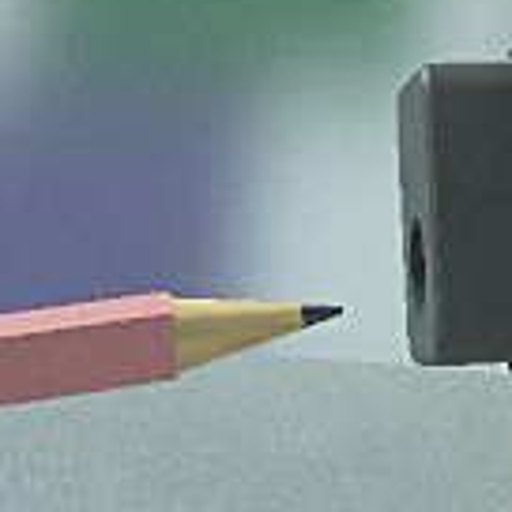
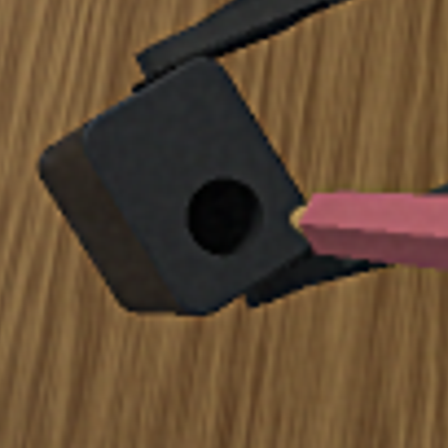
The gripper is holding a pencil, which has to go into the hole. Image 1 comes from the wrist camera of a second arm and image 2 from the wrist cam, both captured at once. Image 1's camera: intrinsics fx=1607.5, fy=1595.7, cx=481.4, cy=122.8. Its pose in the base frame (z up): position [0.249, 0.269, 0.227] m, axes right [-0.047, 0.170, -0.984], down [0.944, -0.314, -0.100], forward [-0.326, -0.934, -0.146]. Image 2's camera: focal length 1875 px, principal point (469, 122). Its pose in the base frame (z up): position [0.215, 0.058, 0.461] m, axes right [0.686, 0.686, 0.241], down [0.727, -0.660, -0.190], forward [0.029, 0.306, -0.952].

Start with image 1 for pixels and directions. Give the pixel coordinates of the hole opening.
(417, 267)

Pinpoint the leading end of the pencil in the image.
(342, 310)

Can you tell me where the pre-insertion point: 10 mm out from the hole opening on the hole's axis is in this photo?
(322, 271)

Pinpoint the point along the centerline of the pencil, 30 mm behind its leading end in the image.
(34, 355)

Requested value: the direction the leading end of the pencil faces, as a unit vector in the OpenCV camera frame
[0.97, -0.12, 0.22]

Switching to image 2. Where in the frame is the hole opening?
(224, 216)

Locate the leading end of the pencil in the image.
(290, 218)

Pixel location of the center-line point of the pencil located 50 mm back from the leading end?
(433, 231)

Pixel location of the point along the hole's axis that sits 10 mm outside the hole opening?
(240, 213)

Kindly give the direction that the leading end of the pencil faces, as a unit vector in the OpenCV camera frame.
[-0.40, 0.02, 0.92]

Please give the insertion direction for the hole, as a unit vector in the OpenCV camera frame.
[-0.33, 0.09, 0.94]

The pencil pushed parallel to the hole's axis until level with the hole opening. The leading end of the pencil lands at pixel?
(275, 221)

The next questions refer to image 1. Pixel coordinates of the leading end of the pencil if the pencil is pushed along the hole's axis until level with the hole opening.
(427, 306)

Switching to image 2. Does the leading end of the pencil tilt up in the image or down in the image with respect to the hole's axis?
Up

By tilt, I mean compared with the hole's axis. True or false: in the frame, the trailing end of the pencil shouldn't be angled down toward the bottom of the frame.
True

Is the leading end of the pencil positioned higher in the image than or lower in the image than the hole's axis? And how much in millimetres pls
Lower, 0.5 mm

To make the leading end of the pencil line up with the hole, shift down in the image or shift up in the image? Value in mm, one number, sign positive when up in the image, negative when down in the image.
+0.5

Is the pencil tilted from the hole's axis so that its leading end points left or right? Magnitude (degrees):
Left, 4.4°

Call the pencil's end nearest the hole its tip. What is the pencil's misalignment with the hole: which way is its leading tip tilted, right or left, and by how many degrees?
Left, 4.4 degrees

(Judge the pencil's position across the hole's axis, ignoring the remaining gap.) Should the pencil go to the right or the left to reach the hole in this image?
The left
